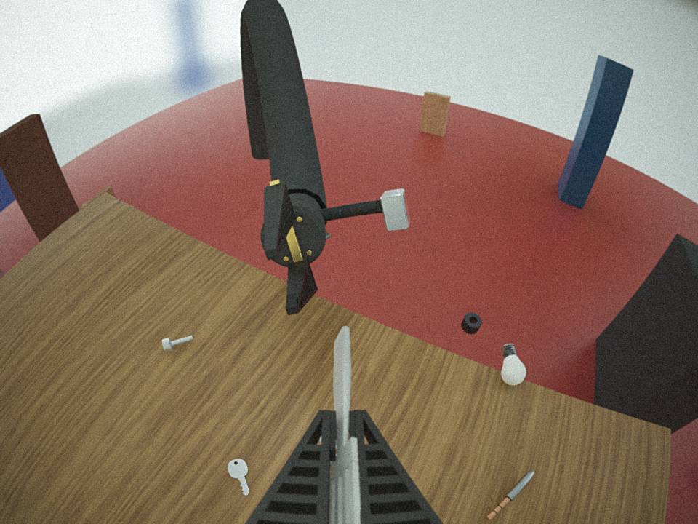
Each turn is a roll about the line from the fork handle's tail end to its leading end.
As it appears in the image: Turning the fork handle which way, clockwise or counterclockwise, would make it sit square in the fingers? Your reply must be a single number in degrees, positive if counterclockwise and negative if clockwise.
25.3
